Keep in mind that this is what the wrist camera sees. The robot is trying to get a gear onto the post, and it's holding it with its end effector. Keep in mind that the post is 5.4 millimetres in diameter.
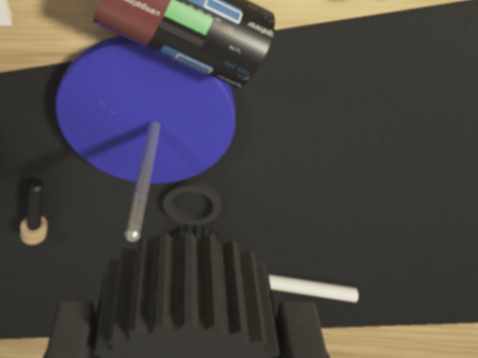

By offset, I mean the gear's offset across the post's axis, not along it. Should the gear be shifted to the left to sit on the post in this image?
Yes

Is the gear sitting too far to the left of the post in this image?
No

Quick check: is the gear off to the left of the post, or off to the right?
It's off to the right.

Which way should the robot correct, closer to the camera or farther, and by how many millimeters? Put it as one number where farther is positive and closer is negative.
+47.1 mm

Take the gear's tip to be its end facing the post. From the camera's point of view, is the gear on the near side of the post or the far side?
The near side.

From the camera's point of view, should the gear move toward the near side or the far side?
Toward the far side.

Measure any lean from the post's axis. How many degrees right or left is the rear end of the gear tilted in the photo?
4° right.

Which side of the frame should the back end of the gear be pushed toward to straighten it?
Left

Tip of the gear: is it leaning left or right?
Left.
